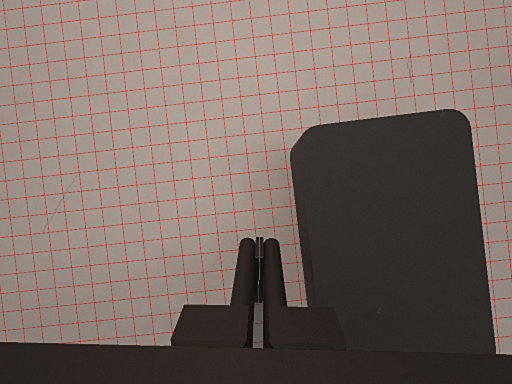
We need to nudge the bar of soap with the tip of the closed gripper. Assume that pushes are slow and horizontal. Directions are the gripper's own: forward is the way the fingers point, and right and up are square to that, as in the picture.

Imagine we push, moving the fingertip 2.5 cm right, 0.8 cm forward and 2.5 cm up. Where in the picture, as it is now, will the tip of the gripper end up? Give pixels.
(324, 193)

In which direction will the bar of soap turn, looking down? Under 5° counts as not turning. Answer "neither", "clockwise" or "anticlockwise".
clockwise
